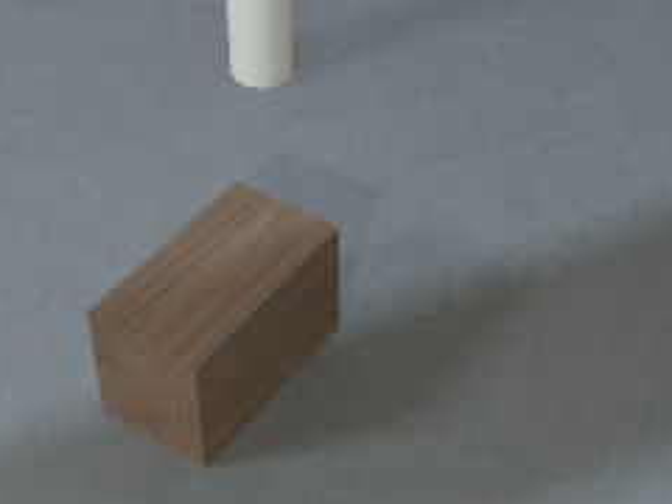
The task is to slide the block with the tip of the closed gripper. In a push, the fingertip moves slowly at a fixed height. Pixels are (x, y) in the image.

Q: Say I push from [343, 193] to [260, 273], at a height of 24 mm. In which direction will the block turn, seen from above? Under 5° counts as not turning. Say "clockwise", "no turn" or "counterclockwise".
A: no turn
